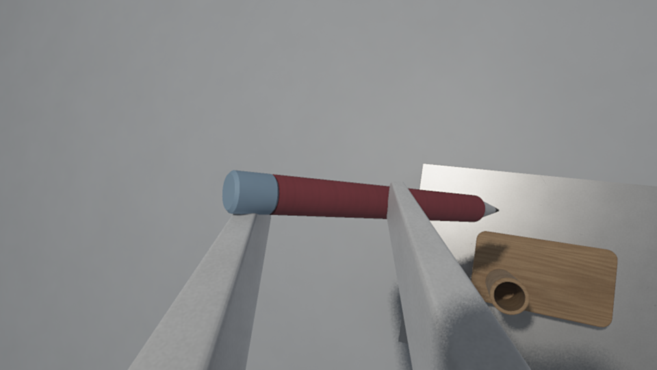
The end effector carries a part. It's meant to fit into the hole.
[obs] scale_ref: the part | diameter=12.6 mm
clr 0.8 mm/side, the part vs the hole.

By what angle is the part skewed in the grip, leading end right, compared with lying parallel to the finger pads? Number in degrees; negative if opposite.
+56

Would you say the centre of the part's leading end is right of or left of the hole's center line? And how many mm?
Left, 3 mm

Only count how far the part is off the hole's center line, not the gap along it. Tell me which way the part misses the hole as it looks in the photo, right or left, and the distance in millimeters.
Left, 3 millimeters

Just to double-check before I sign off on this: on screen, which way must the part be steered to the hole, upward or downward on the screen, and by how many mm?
Downward, 42 mm

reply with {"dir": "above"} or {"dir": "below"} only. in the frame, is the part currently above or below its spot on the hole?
{"dir": "above"}

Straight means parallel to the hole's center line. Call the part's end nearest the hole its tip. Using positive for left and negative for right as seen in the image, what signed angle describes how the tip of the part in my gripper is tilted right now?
-35°

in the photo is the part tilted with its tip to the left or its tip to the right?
right

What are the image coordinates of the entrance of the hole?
[509, 296]

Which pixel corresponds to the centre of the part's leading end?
[498, 210]

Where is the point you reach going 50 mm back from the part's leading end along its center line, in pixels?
[429, 205]

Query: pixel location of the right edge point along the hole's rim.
[525, 297]

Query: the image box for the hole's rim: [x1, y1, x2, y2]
[493, 281, 525, 311]

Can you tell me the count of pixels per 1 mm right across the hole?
2.2

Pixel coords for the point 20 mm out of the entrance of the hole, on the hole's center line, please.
[513, 302]

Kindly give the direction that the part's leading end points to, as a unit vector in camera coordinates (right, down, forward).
[0.83, 0.08, 0.56]

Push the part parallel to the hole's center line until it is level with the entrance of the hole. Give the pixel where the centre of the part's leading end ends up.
[496, 211]

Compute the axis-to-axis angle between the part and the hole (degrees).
35°
